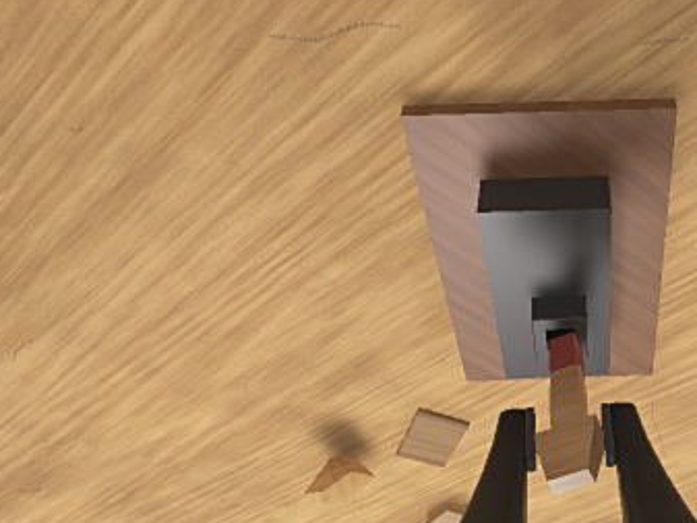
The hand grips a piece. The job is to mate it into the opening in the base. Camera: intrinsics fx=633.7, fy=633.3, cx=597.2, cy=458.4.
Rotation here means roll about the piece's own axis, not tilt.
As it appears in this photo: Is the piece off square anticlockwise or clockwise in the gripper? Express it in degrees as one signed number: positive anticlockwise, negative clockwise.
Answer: 19

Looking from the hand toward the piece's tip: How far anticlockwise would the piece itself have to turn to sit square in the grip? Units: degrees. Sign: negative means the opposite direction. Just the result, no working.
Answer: -19

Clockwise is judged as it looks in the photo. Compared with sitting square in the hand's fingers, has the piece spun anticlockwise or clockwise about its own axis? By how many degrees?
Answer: 19° anticlockwise
